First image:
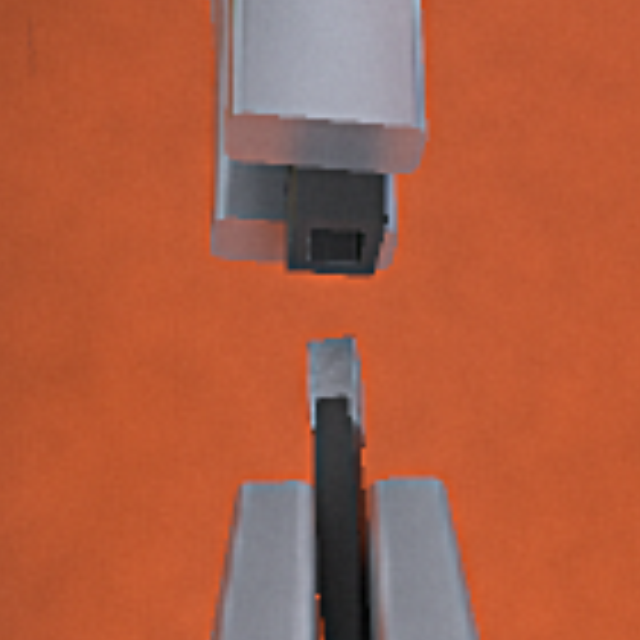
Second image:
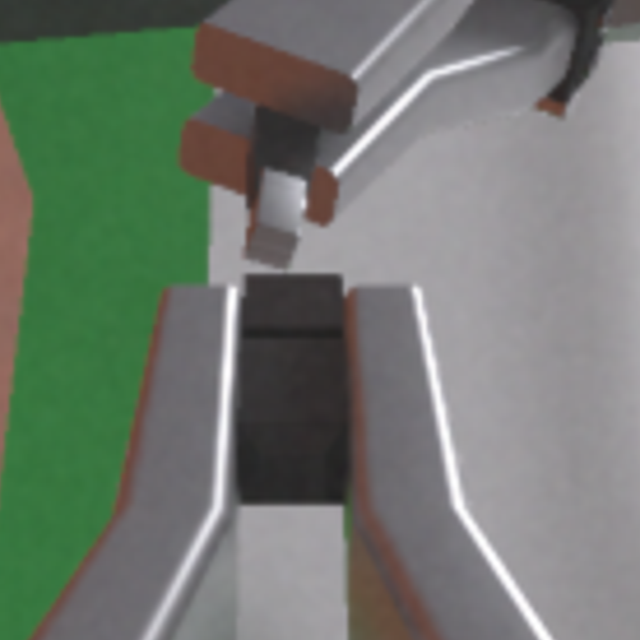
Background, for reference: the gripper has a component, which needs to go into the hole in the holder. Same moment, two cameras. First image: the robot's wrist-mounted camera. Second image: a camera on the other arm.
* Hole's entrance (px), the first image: (335, 247)
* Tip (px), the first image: (334, 351)
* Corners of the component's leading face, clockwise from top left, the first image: (306, 340), (354, 334), (361, 362), (315, 368)
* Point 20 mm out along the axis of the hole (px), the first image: (339, 412)
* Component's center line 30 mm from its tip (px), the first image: (345, 615)
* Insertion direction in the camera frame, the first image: [-0.03, -0.86, 0.51]
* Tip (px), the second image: (272, 247)
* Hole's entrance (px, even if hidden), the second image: (292, 313)
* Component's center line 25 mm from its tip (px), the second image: (285, 123)
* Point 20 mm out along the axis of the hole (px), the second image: (292, 202)
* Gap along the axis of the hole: 11.6 mm
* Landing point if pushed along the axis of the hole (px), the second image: (270, 314)
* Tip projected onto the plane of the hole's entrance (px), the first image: (332, 259)

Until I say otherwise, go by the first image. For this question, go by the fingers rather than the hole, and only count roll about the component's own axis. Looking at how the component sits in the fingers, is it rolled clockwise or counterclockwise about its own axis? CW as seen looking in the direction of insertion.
Counterclockwise

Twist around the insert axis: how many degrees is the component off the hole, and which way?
18.0°, counterclockwise

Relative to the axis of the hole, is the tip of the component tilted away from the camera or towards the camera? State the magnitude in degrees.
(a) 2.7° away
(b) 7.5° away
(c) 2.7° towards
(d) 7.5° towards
a

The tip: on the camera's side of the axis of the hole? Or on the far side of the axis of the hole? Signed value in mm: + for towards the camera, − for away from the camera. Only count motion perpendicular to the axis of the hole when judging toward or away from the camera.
-2.0

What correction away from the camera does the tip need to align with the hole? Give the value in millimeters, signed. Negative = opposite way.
-2.0

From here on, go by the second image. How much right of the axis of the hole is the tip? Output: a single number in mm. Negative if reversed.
-2.1
